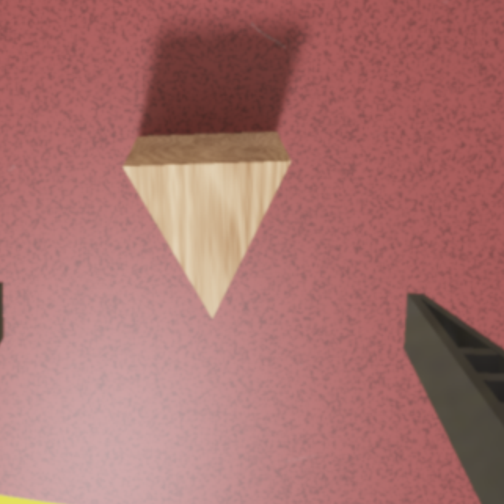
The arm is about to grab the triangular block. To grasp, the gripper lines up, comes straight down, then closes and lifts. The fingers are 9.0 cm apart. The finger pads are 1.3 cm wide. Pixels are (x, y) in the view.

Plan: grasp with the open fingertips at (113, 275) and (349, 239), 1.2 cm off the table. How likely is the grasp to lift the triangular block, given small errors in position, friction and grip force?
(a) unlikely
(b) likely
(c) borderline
c
